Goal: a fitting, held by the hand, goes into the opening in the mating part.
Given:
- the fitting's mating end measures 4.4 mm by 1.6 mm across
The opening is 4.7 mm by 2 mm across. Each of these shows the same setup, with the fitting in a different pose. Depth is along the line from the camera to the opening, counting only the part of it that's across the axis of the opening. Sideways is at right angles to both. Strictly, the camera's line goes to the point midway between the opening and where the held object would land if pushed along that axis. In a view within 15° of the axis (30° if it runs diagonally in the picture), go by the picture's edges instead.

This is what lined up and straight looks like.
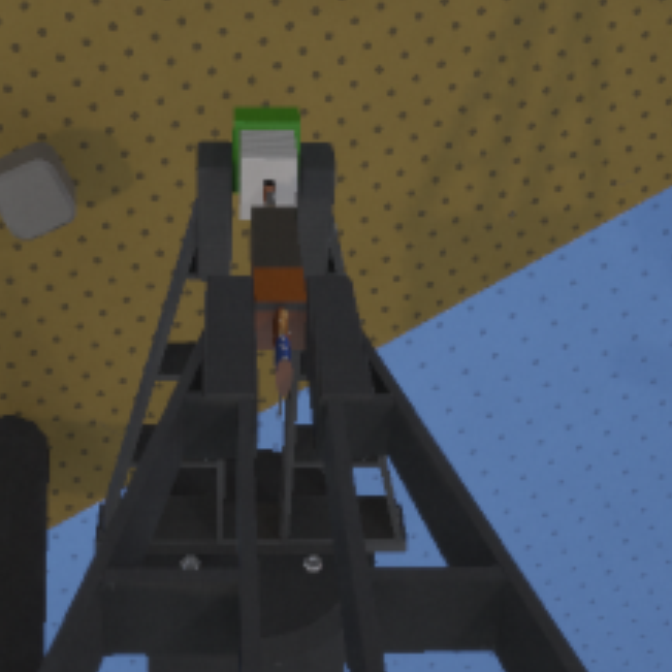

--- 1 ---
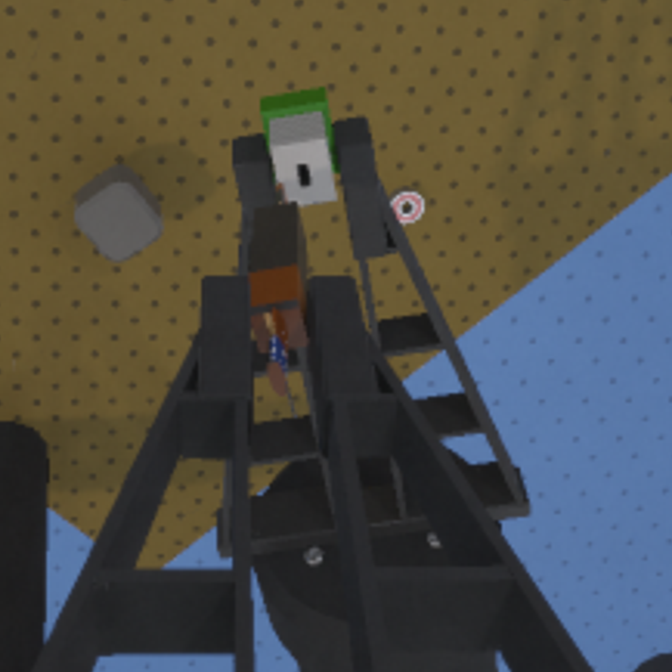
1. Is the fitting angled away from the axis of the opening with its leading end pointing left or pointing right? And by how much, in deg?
Right, 2.2 degrees
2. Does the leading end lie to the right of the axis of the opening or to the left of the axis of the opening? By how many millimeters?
Left, 4.7 mm
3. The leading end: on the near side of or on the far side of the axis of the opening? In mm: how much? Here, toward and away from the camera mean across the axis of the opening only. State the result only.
Far side, 2.9 mm
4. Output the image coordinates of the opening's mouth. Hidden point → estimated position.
(304, 175)
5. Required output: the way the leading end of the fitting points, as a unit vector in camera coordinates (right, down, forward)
[0.03, -0.47, 0.88]
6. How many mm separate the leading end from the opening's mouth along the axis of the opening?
0.9 mm

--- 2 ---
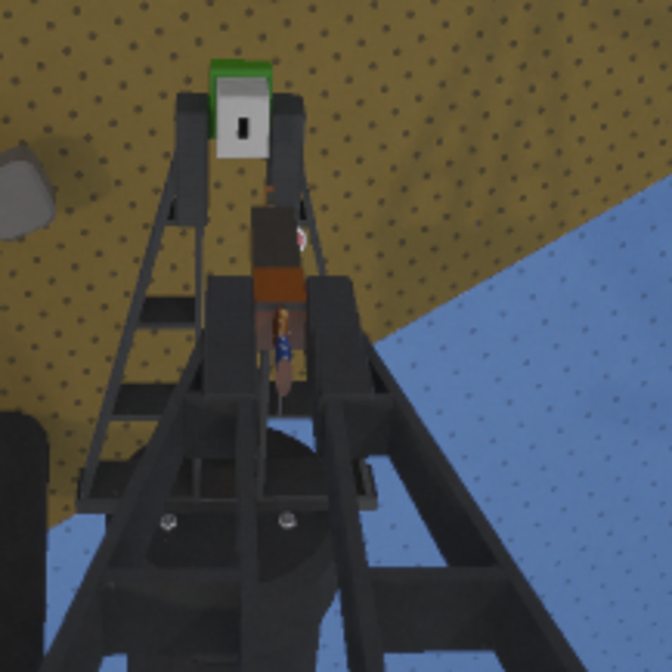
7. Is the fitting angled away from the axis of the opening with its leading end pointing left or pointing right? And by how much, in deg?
Right, 1.8 degrees
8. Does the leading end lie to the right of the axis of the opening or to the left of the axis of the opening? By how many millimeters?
Right, 3.5 mm
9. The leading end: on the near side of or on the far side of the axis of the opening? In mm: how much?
Far side, 6.5 mm
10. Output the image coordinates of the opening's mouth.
(243, 128)
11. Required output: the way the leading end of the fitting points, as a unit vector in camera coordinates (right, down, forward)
[-0.03, -0.46, 0.89]
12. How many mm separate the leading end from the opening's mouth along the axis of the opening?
21.2 mm

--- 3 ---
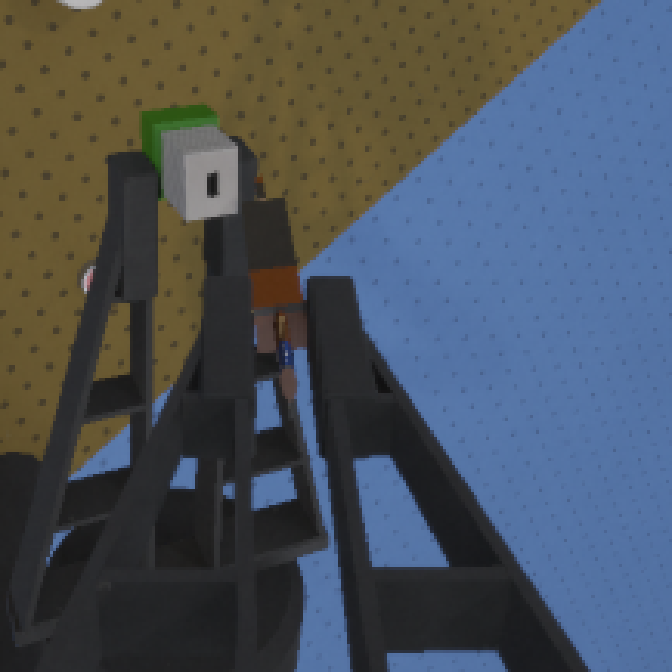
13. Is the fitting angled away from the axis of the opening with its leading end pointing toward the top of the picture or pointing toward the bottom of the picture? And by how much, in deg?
Up, 19.1 degrees
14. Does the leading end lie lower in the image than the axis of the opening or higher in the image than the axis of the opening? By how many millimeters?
Higher, 6.2 mm
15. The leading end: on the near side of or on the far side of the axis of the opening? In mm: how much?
Far side, 7.3 mm
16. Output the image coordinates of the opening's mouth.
(213, 185)
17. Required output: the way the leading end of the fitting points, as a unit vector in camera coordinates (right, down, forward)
[-0.08, -0.51, 0.86]
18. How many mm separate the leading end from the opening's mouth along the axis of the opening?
0.6 mm

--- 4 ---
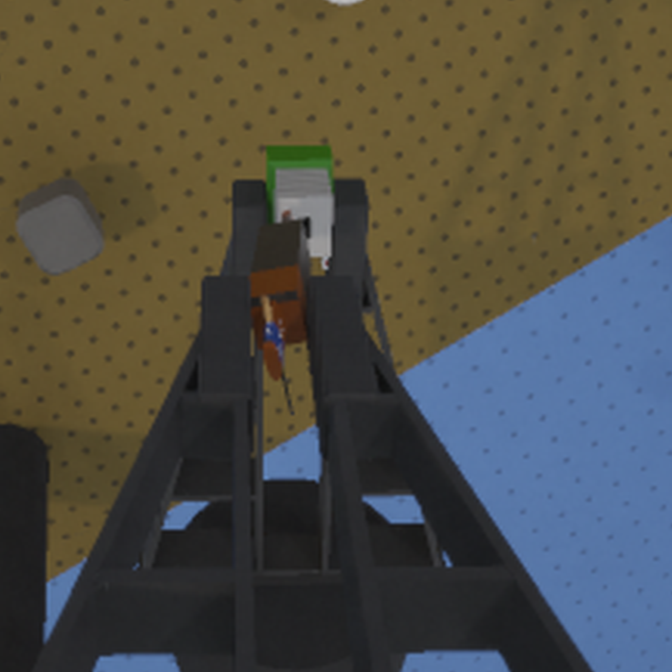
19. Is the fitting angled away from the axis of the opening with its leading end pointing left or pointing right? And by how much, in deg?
Right, 4.6 degrees
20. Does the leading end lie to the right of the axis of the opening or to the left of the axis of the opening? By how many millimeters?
Left, 3.0 mm
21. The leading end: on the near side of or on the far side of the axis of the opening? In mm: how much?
Near side, 3.6 mm
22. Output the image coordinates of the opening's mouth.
(305, 228)
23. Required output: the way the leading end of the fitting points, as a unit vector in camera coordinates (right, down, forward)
[0.07, -0.32, 0.94]
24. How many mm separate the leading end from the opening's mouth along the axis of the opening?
2.1 mm

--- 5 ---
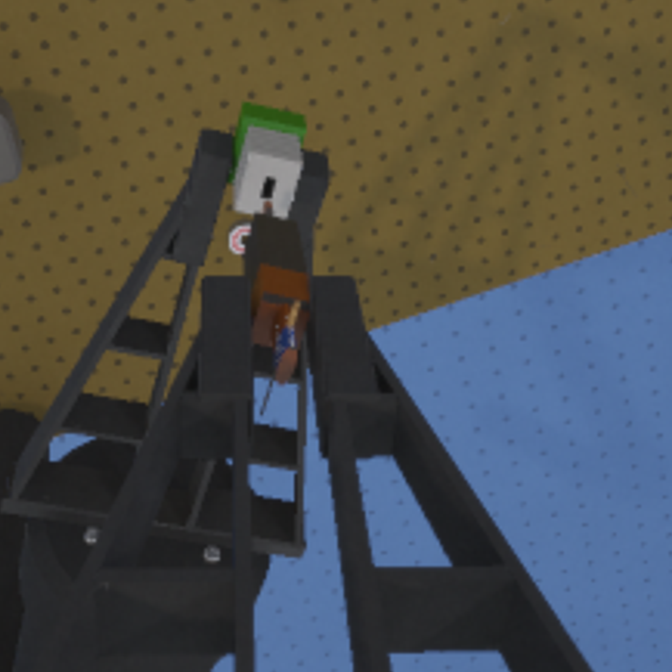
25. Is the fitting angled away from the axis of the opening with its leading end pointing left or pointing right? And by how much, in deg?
Left, 1.4 degrees
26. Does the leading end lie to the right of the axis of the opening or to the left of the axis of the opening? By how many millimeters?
Left, 0.9 mm
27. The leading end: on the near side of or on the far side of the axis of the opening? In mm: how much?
Far side, 0.8 mm
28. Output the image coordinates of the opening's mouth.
(268, 188)
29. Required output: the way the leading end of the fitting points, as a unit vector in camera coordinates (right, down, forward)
[-0.05, -0.37, 0.93]
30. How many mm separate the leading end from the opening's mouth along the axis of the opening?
8.1 mm

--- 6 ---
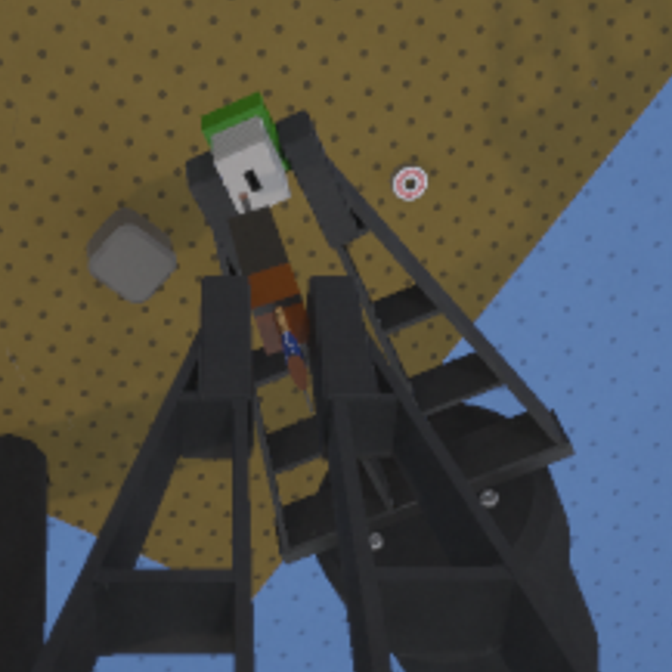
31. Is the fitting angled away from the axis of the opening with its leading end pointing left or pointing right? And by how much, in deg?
Left, 3.9 degrees
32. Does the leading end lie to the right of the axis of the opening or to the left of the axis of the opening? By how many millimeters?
Left, 2.1 mm
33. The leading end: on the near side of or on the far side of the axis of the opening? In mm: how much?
Far side, 1.7 mm
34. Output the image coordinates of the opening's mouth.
(253, 181)
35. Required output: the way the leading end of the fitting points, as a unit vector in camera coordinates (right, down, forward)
[-0.15, -0.42, 0.90]
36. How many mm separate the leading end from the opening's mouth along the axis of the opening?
5.3 mm

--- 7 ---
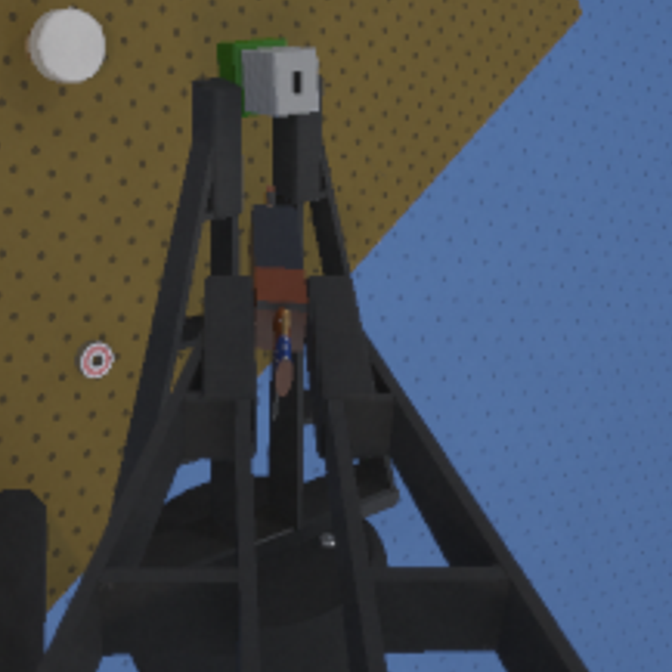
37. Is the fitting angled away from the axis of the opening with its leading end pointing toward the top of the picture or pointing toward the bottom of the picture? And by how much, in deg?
Up, 23.0 degrees
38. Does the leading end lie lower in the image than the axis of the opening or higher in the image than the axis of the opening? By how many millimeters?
Lower, 23.8 mm
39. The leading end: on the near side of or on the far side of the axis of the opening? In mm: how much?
Near side, 12.2 mm
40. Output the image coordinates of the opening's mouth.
(297, 82)
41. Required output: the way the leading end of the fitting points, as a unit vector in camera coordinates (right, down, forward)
[-0.03, -0.46, 0.89]
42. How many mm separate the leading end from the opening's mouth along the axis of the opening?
17.4 mm
